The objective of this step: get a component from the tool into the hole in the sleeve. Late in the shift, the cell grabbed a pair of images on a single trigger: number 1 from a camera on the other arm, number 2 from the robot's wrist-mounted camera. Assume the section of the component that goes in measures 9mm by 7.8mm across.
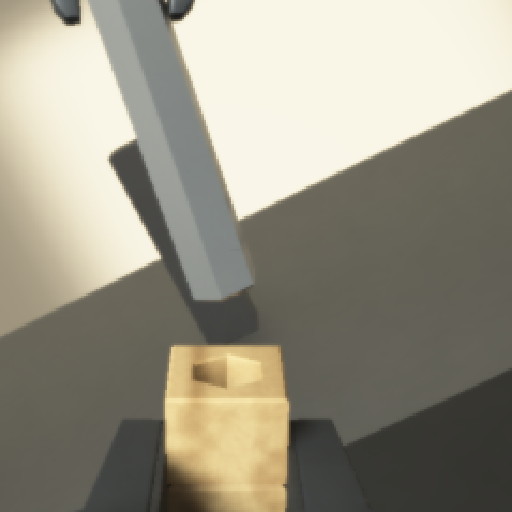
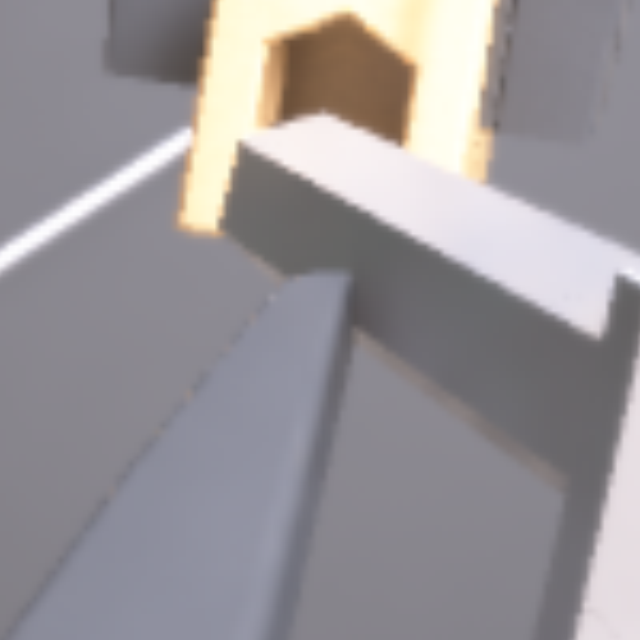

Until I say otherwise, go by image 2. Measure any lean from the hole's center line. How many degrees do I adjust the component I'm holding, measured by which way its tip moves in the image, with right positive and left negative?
18°
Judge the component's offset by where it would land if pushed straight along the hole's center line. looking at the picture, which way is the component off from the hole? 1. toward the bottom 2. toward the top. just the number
1
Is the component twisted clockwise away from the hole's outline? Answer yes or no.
Yes
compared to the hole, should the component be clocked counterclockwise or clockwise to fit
counterclockwise
